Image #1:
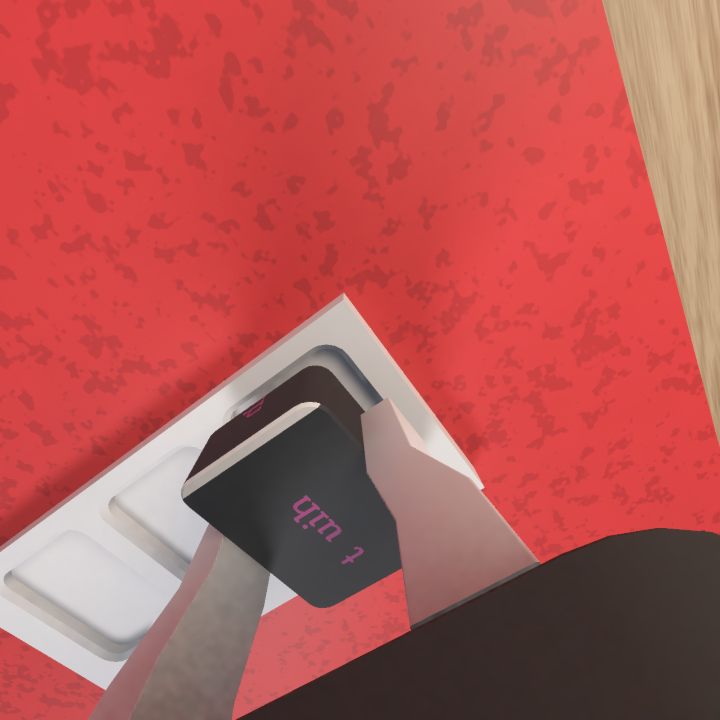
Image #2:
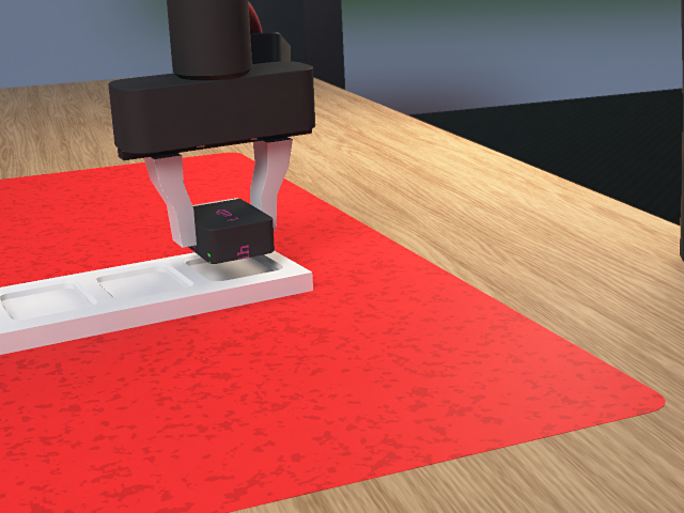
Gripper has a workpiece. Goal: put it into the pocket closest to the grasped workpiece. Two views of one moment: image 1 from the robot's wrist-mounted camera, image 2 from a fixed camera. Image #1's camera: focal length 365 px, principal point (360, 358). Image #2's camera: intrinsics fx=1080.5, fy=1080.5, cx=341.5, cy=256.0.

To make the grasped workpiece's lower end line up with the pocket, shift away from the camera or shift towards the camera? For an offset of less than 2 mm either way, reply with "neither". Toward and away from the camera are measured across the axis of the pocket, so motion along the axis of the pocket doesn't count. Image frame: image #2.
neither

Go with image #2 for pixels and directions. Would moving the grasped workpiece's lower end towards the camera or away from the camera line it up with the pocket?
Towards

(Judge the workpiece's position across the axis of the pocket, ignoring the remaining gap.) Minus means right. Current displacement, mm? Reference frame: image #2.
2.1 mm

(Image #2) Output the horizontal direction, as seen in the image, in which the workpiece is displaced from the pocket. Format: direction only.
left

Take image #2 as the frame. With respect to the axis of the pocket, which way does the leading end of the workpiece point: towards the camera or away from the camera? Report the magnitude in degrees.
2° away

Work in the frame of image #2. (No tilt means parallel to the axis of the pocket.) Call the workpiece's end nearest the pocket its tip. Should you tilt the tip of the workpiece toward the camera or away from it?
toward
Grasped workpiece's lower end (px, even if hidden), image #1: (321, 465)
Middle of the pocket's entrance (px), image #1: (330, 447)
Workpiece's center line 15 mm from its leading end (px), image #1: (319, 501)
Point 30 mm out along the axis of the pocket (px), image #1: (326, 513)
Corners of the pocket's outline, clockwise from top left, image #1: (220, 421), (330, 343), (432, 470), (330, 531)
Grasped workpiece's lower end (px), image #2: (226, 246)
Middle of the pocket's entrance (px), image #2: (231, 263)
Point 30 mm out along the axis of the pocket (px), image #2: (228, 216)
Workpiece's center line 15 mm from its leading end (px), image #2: (225, 223)
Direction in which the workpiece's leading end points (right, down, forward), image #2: [0.04, 0.95, 0.32]
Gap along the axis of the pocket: 10.8 mm
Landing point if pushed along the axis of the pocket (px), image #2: (228, 262)
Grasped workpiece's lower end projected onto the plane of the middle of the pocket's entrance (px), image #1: (323, 445)
